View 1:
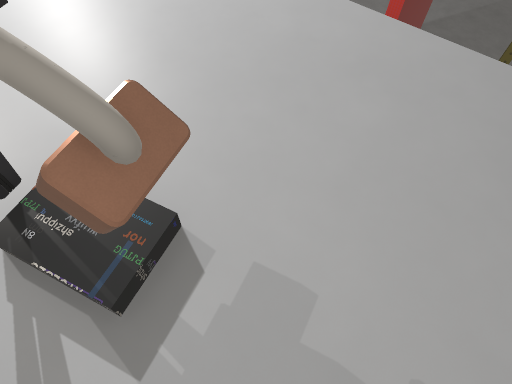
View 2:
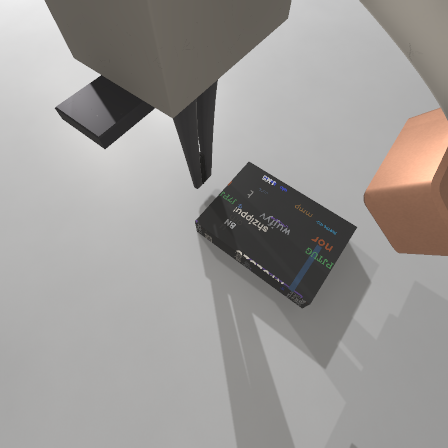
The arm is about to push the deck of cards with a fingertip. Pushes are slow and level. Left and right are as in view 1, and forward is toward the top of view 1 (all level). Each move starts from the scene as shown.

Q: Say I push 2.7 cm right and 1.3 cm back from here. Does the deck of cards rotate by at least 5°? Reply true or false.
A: false

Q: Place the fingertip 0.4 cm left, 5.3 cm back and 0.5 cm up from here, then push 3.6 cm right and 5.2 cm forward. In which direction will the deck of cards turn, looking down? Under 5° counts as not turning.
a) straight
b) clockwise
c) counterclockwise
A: b

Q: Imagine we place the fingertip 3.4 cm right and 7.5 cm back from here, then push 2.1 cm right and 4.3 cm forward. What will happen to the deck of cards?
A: It slides along with almost no turn.
